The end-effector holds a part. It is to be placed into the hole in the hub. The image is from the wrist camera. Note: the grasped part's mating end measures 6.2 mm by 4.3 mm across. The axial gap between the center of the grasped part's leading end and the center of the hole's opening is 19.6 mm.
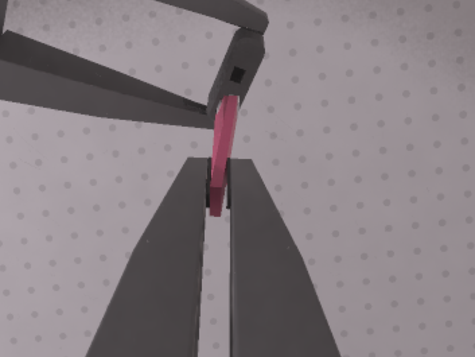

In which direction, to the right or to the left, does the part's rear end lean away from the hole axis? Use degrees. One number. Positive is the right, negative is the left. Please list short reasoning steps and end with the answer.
Tip at (234, 101)
50 mm back along its center line: (221, 166)
If it were straight, that would be at (232, 168)
The difference has a component of 10.6 px to the left
At about 2.94 px/mm, that's 10.6 / 2.94 = 3.6 mm
Its rear end leans asin(3.6 / 50) = 4° that way, so its tip points to the right
Answer: -4
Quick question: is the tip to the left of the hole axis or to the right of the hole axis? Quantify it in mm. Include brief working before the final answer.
Tip at (234, 101), hole at (237, 75)
Gap along the axis ≈ 19.6 mm
Pushed straight in, it lands at (234, 81)
Its miss has a component of 2.9 px to the left
Scale that way ≈ 2.27 px/mm
Offset = 2.9 / 2.27 = 1.3 mm
Answer: Left, 1.3 mm
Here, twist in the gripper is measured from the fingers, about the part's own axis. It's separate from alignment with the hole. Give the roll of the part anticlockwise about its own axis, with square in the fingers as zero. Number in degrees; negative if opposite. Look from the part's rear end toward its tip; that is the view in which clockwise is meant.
0
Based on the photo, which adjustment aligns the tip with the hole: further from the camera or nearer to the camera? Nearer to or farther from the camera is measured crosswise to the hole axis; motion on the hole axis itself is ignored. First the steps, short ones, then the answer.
Tip at (234, 101), hole at (237, 75)
Gap along the axis ≈ 19.6 mm
Pushed straight in, it lands at (234, 81)
Its miss has a component of 6.3 px further from the camera
Scale that way ≈ 2.05 px/mm
Offset = 6.3 / 2.05 = 3.1 mm
Answer: Nearer
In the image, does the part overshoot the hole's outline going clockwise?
No.
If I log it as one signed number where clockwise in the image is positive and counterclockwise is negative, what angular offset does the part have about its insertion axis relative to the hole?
-20°
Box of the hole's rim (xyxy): [229, 66, 245, 83]
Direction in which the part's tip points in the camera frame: [0.20, -0.52, 0.83]
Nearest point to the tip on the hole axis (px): (237, 95)
